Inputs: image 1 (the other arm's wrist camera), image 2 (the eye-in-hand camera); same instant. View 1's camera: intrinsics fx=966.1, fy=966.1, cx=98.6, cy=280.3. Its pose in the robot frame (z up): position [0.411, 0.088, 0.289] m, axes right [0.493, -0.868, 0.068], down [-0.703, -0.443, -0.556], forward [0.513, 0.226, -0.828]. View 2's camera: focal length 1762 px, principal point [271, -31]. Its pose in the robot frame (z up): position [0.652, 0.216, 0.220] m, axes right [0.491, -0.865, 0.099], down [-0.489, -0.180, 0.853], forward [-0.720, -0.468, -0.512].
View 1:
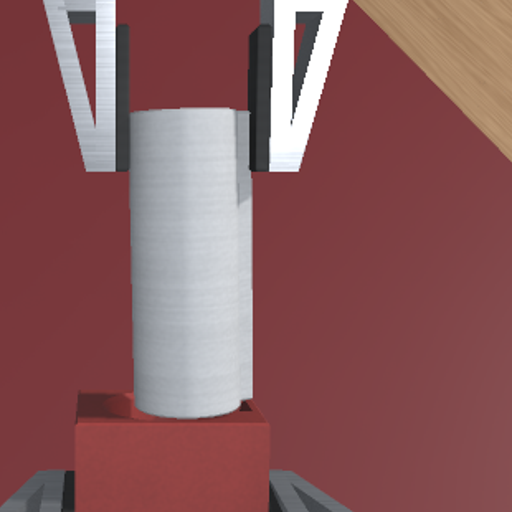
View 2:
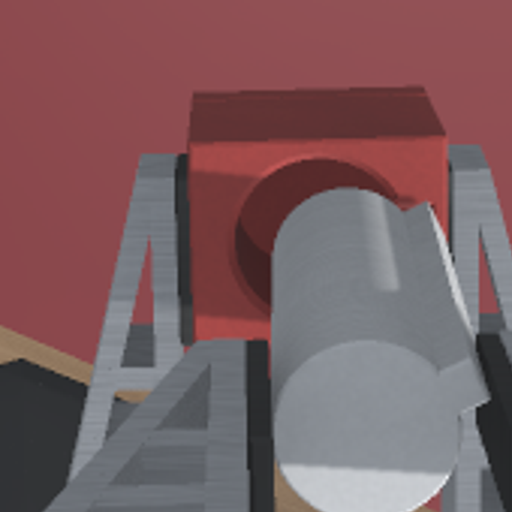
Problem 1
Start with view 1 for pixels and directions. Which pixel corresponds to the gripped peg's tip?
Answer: [187, 405]
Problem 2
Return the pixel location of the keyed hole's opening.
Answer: [167, 404]
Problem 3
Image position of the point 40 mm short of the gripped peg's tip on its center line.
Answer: [183, 168]
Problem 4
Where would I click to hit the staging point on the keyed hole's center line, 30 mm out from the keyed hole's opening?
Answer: [168, 230]
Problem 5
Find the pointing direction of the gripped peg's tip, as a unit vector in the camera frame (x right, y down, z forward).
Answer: [0.03, 0.99, 0.12]
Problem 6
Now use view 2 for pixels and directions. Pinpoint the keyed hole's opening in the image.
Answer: [319, 242]
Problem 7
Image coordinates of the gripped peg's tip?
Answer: [346, 258]
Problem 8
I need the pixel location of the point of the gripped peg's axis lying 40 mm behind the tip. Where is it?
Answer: [362, 393]
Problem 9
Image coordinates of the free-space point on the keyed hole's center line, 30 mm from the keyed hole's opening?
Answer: [333, 332]
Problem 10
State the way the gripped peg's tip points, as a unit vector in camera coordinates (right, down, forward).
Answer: [0.01, -0.17, 0.99]
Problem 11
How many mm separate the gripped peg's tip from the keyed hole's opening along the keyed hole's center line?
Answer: 0.4 mm
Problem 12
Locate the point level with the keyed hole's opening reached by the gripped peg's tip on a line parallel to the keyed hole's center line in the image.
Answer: [346, 257]
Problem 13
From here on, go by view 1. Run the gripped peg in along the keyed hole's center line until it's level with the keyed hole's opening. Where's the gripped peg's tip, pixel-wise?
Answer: [187, 407]
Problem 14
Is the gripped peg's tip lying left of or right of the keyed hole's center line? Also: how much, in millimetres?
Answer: right, 3.4 mm
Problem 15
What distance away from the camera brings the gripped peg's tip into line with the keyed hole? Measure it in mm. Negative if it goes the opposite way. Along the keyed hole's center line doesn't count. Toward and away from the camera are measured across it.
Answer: 1.7
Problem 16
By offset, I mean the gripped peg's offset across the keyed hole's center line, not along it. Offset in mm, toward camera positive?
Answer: 1.7 mm
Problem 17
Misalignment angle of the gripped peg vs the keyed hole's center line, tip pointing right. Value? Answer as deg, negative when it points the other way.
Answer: 1
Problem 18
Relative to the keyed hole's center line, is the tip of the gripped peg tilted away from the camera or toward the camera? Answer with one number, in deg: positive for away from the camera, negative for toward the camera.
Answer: 1
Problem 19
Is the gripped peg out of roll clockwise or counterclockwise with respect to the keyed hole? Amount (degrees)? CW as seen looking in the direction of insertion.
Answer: counterclockwise, 25°
